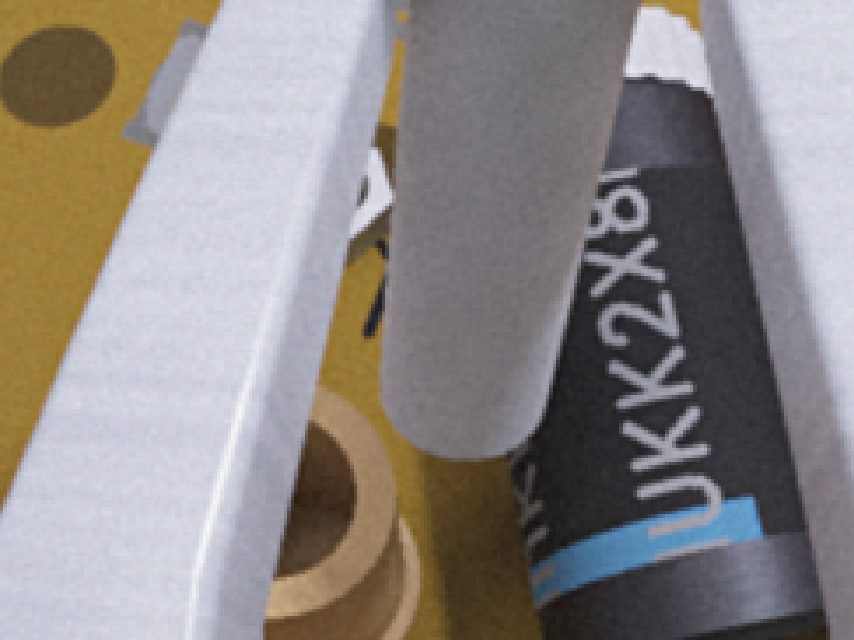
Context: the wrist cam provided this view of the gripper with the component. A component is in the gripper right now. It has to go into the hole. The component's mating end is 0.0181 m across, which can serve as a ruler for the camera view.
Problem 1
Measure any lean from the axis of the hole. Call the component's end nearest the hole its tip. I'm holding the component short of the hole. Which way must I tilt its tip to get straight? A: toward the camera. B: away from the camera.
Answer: B
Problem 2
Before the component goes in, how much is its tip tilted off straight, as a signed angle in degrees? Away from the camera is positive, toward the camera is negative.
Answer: -11.4°
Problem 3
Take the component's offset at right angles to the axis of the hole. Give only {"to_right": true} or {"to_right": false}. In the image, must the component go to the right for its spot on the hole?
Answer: {"to_right": false}
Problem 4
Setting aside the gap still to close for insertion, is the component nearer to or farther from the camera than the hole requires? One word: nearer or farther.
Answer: farther
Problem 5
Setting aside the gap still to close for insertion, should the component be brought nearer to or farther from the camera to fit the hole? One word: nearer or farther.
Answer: nearer
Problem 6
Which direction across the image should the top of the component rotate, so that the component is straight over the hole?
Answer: Left
